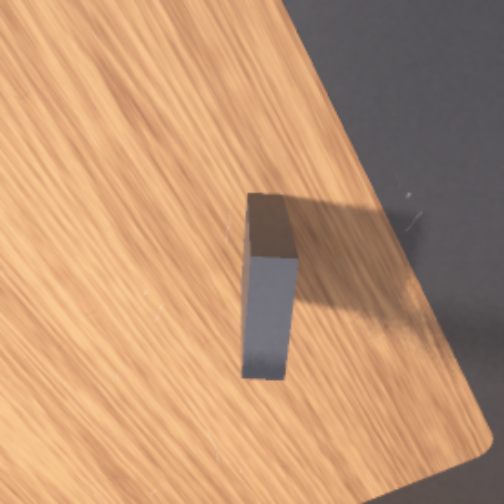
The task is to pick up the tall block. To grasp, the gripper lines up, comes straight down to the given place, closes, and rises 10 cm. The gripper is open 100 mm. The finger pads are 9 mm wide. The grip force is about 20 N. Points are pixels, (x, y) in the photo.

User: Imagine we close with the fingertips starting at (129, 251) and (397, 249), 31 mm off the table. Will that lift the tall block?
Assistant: Yes.
